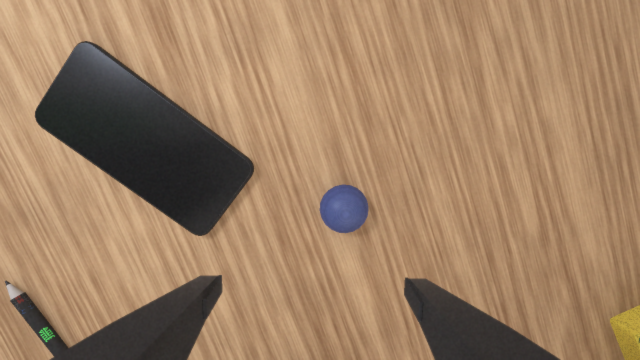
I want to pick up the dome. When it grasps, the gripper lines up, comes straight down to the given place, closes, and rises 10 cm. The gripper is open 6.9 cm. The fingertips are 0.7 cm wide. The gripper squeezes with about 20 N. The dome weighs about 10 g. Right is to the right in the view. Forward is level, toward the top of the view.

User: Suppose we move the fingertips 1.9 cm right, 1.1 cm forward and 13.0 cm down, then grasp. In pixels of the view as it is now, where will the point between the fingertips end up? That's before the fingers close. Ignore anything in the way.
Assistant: [339, 191]

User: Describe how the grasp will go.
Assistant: A finger catches its edge, and pushes it aside.
